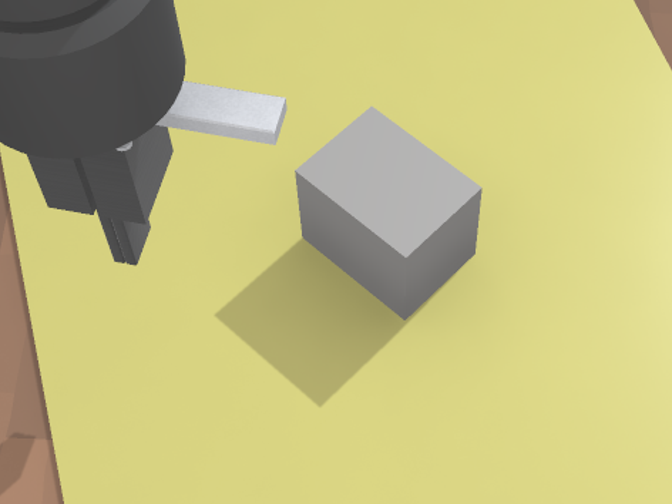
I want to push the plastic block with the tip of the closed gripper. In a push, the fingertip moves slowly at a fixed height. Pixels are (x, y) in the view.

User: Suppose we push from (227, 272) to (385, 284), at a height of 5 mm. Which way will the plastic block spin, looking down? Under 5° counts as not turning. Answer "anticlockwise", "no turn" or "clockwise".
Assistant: anticlockwise

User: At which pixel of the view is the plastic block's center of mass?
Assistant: (388, 213)

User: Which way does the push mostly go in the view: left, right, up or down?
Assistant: right
